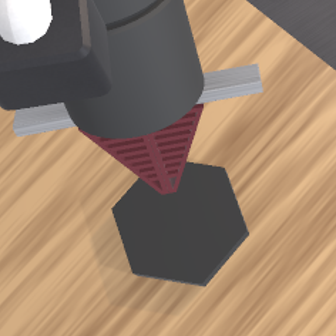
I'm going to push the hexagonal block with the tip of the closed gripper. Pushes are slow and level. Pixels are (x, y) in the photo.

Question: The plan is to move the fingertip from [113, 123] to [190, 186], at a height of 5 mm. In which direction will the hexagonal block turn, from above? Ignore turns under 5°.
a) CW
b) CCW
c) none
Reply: a
